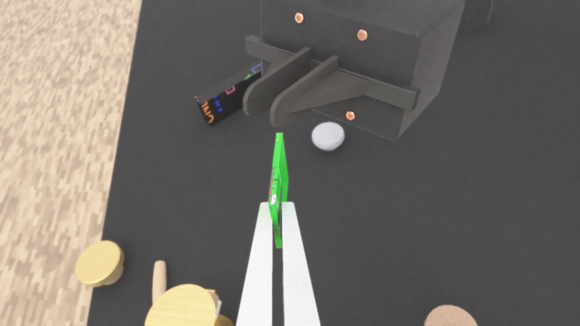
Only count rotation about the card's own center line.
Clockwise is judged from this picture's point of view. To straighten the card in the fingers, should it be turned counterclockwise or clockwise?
clockwise
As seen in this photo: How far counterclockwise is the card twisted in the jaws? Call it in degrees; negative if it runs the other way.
6
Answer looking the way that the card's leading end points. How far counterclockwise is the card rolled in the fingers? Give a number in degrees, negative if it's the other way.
6
